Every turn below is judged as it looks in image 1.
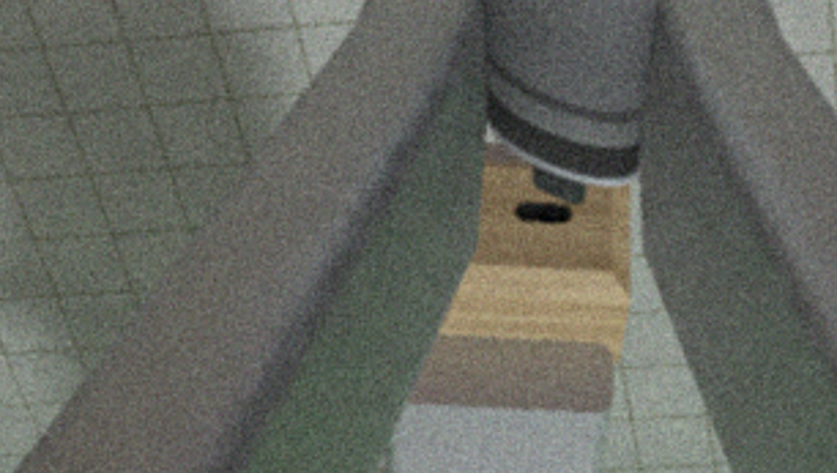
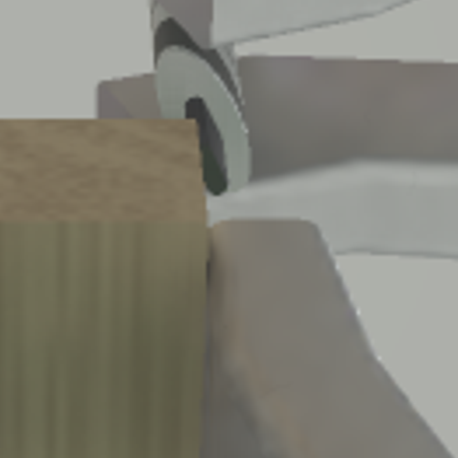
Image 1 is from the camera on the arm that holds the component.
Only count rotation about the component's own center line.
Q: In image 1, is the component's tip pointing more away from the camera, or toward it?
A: away
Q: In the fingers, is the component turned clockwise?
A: yes
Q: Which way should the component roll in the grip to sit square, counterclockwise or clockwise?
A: counterclockwise
